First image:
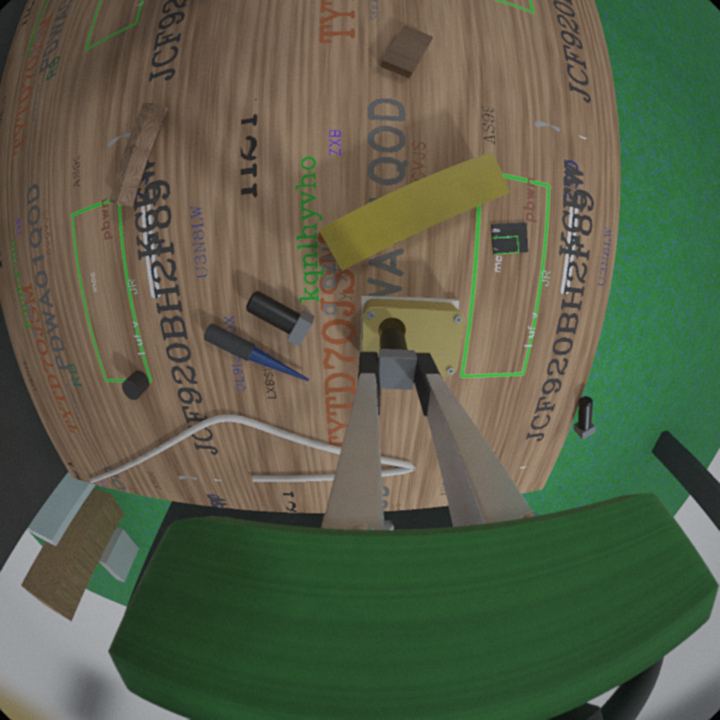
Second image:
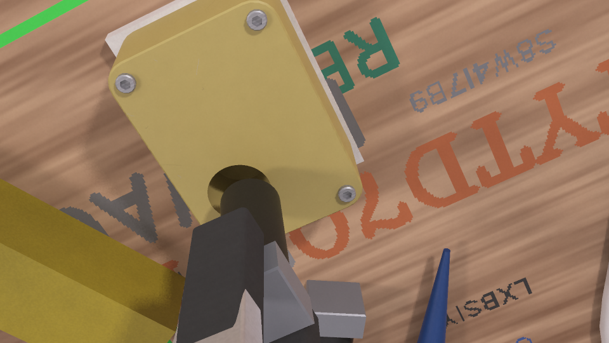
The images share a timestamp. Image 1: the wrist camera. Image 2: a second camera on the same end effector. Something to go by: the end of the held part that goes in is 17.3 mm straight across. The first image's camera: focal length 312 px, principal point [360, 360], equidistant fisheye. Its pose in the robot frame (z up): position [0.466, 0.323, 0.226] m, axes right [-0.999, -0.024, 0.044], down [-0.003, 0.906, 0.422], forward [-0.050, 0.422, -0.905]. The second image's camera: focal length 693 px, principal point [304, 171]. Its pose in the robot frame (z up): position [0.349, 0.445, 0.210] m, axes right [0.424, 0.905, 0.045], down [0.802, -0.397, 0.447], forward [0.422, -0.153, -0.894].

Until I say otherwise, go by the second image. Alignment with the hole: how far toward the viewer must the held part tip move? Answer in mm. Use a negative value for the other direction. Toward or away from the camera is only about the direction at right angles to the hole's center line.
-1.5
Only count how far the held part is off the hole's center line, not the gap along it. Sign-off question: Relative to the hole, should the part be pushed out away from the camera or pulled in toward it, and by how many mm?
Out away from the camera, 1.5 mm
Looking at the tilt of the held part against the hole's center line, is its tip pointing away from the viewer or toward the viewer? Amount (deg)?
away, 0.3°
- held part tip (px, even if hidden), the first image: [392, 338]
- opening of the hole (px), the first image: [392, 330]
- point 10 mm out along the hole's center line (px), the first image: [392, 335]
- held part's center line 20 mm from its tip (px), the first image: [393, 351]
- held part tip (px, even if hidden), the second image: [250, 200]
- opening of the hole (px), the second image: [239, 192]
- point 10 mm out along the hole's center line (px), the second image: [239, 211]
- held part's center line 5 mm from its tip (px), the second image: [250, 210]
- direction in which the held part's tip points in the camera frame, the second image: [-0.11, -0.50, 0.86]
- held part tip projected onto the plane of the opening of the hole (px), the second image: [249, 188]
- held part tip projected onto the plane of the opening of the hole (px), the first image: [391, 335]
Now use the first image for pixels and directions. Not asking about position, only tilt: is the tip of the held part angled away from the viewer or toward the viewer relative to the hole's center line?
toward
